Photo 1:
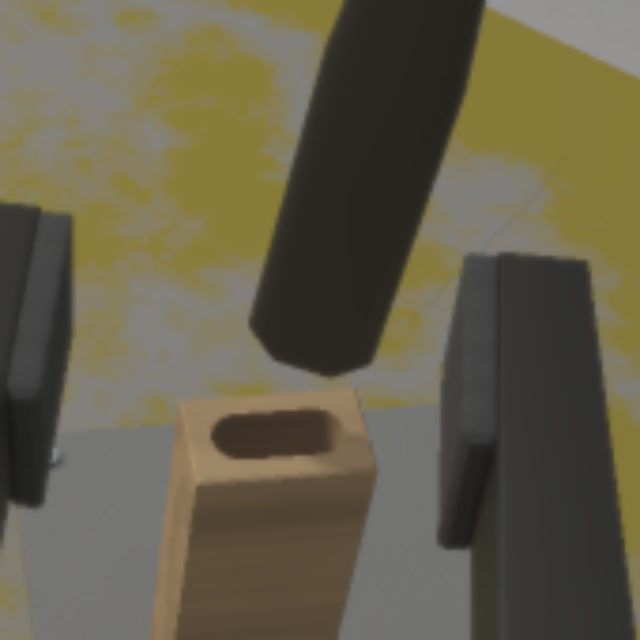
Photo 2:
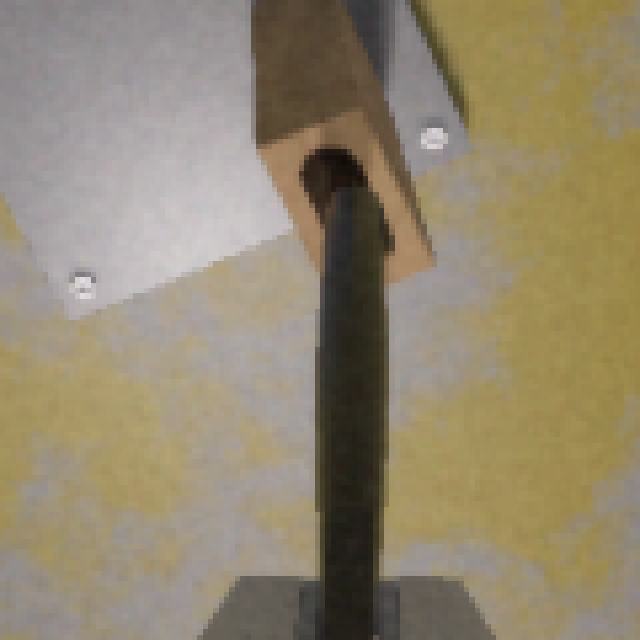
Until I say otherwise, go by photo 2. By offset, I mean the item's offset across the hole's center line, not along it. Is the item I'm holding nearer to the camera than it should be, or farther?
It's nearer than it should be.
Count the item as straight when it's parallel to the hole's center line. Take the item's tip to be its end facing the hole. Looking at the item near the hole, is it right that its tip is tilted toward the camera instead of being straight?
No
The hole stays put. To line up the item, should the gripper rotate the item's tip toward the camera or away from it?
Rotate the tip 5° toward the camera.
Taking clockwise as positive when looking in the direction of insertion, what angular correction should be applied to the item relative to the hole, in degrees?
-25°
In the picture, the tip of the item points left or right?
right
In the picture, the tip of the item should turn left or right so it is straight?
left
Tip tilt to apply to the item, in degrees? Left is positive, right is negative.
+3°
